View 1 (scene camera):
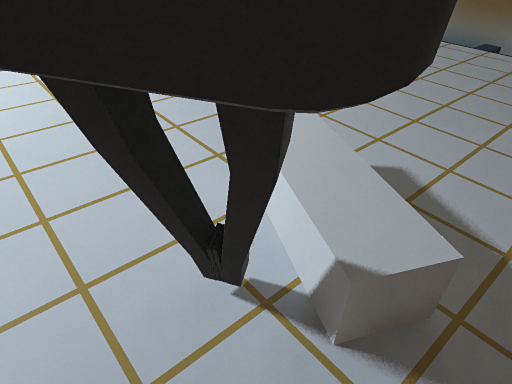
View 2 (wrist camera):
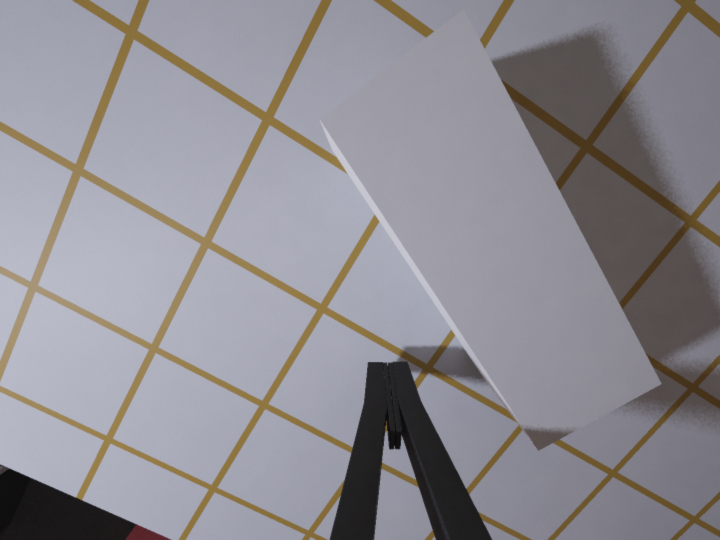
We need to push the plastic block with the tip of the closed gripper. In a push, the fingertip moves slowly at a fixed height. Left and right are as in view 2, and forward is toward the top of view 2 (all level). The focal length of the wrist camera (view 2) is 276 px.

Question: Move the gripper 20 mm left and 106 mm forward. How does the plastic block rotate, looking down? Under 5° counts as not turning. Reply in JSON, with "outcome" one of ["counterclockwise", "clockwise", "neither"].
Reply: {"outcome": "clockwise"}

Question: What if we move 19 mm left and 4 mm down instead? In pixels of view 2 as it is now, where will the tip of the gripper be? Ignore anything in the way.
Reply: [343, 365]

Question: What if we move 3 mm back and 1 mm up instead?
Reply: [387, 378]
